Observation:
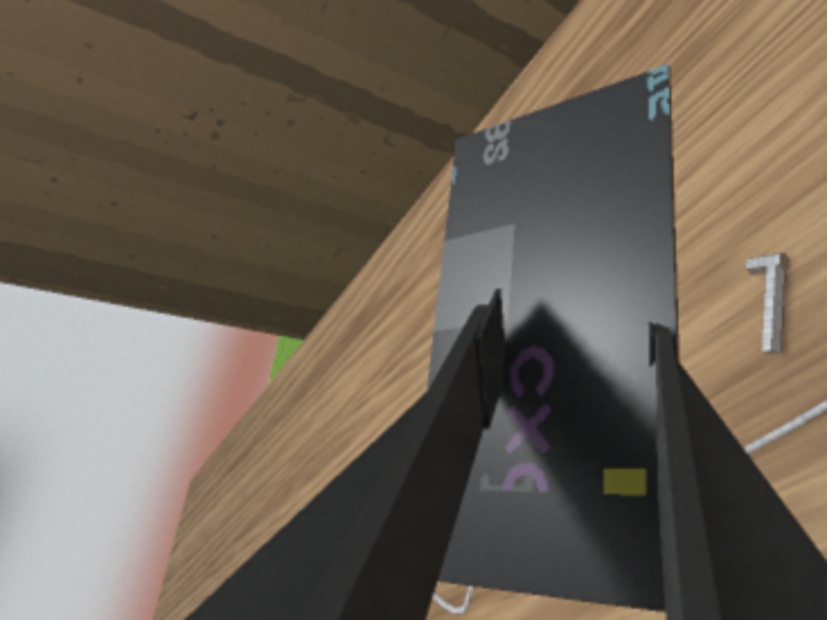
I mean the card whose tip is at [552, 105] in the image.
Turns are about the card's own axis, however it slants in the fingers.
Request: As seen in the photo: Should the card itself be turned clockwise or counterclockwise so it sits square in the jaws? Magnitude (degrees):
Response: 31.7° clockwise

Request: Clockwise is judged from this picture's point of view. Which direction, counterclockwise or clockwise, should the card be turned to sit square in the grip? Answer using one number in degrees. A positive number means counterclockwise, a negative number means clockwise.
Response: -31.7

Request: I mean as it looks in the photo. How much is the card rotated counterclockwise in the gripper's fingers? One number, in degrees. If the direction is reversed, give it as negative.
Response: 31.7

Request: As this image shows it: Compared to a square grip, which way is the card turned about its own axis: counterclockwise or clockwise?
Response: counterclockwise
